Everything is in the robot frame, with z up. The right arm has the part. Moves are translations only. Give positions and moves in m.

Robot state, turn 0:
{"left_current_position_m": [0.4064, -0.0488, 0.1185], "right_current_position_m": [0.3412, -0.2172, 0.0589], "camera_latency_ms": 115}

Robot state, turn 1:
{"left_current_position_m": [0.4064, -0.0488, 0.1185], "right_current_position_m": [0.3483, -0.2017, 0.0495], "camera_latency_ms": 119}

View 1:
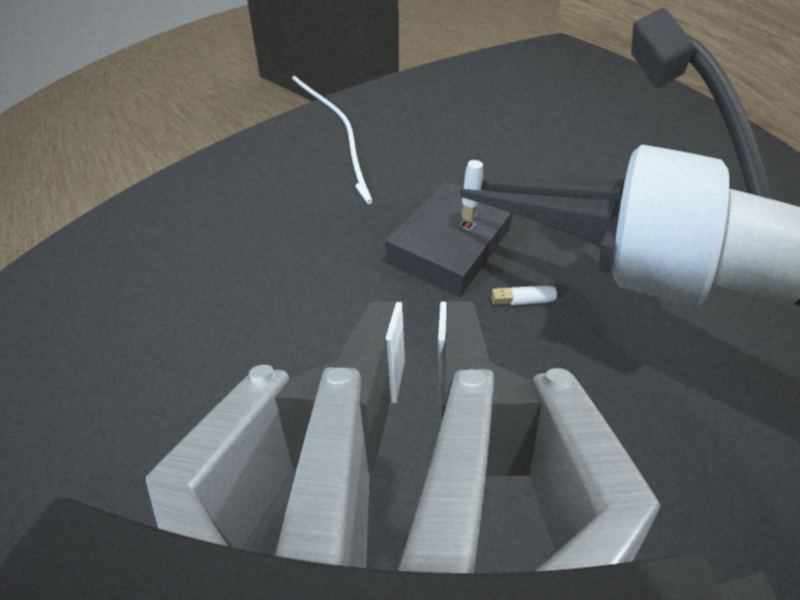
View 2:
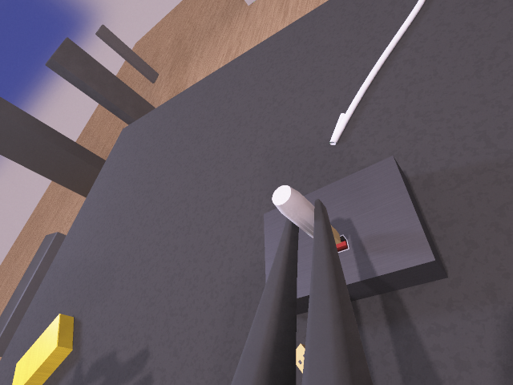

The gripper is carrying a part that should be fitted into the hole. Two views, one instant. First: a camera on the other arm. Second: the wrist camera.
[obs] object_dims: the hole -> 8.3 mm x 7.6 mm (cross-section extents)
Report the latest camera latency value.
119 ms
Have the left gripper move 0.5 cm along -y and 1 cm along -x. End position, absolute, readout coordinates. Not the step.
[0.3964, -0.0538, 0.1185]
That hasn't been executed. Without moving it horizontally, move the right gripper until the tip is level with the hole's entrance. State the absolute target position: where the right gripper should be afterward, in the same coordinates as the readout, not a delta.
[0.3483, -0.2017, 0.0425]
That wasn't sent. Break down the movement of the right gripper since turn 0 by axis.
[0.0071, 0.0155, -0.0094]
